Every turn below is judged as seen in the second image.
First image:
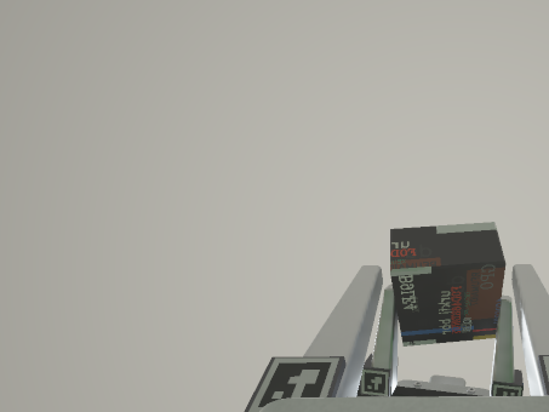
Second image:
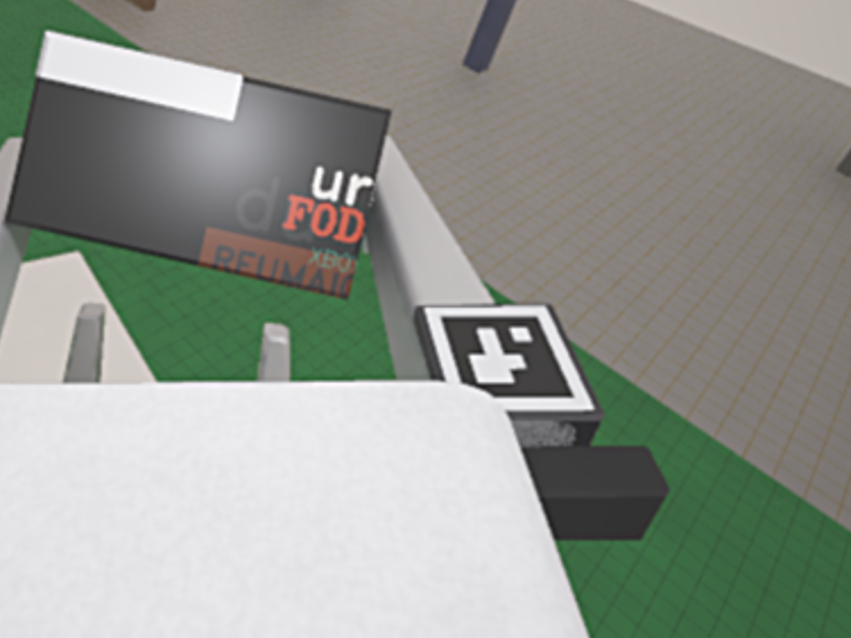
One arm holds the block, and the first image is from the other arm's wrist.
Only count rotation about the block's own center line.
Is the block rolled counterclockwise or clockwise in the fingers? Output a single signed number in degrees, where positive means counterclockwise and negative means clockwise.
-13
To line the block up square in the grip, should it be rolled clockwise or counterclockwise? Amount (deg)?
counterclockwise, 13°
